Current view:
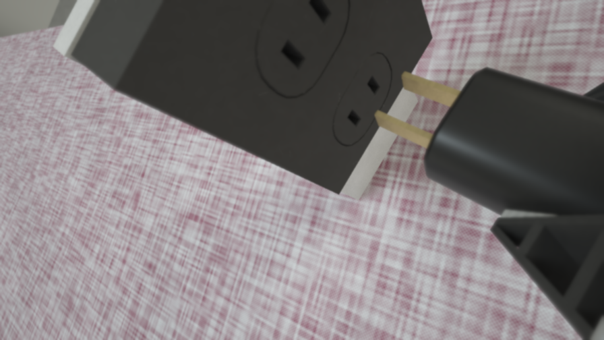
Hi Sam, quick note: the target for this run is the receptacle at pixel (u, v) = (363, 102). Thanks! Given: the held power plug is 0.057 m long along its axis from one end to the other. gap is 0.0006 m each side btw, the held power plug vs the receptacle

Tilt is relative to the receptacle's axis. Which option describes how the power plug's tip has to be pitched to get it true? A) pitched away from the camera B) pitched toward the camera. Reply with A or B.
A
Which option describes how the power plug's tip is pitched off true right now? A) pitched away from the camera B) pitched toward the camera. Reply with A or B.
B
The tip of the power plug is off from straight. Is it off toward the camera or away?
toward
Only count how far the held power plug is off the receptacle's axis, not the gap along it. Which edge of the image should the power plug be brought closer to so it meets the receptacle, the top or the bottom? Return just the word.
bottom
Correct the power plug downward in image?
Yes
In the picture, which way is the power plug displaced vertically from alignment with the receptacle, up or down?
Up
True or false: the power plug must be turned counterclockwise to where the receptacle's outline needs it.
True
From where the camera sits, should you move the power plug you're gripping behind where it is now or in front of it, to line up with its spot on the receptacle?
Behind
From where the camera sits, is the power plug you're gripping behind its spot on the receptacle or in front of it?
In front
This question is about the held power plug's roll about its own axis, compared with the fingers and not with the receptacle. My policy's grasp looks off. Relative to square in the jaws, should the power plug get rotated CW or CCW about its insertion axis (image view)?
CW
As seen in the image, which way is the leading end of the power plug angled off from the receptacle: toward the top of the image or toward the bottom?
top
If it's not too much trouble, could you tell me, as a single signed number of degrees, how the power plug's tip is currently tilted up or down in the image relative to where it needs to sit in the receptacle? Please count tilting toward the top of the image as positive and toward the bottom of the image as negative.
+2°
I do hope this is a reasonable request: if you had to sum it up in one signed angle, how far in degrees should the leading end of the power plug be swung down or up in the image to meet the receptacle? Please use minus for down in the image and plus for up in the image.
-2°
